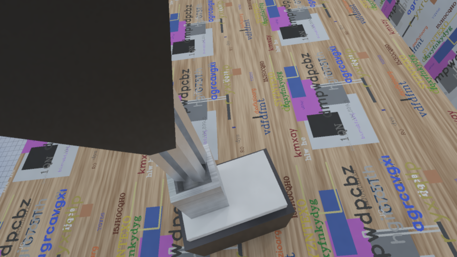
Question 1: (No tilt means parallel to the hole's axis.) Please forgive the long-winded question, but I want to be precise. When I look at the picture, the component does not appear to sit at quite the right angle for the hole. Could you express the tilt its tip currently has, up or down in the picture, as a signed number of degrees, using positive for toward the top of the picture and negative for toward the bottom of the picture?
+3°
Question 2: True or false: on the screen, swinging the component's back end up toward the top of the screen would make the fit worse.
False
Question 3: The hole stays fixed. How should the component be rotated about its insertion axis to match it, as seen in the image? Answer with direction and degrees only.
counterclockwise 21 degrees
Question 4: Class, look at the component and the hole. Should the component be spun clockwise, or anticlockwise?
anticlockwise
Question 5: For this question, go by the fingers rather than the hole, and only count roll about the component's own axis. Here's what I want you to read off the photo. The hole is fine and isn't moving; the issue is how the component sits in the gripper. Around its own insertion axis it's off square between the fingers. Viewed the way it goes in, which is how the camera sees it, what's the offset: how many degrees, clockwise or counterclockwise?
20 degrees clockwise
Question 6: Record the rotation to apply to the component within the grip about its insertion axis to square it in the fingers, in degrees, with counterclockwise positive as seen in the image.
+20°
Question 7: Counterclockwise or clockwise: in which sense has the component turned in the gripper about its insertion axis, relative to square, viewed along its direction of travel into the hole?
Clockwise
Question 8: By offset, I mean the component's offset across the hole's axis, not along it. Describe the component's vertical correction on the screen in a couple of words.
Move it down
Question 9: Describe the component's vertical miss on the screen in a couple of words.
Too far up
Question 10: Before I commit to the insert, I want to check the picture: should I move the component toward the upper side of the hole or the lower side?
Move it toward the lower side in the picture.
